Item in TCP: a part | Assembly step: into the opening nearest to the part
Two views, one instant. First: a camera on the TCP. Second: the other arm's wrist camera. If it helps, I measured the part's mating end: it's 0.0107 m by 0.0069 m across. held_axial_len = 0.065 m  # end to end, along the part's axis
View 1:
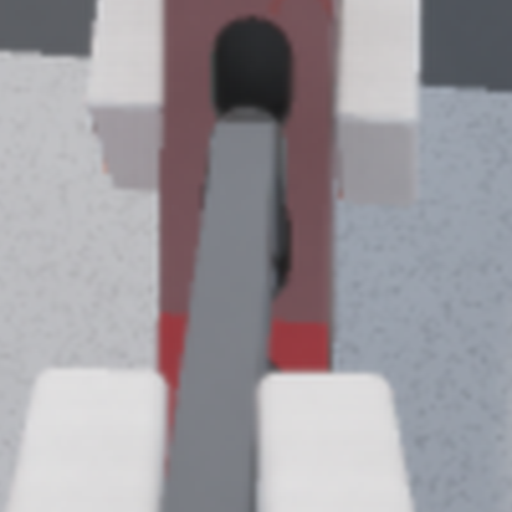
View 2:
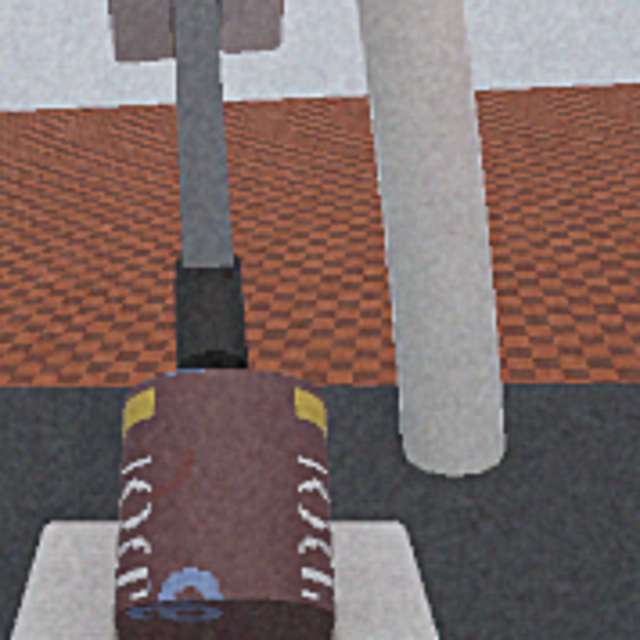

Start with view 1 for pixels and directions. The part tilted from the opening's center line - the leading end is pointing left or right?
left
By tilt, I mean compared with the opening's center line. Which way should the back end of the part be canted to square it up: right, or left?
It should be canted left.
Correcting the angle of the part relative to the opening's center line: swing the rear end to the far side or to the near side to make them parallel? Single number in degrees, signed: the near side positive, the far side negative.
3
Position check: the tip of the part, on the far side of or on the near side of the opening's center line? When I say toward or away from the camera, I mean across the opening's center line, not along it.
far side
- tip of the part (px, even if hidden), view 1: (247, 163)
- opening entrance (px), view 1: (251, 78)
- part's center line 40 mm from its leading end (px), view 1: (224, 415)
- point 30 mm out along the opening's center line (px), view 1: (217, 196)
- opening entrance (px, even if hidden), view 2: (217, 456)
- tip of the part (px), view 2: (212, 374)
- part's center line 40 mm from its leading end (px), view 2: (196, 50)
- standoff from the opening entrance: 9 mm
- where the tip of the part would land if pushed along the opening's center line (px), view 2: (211, 473)
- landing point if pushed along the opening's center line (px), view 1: (256, 129)
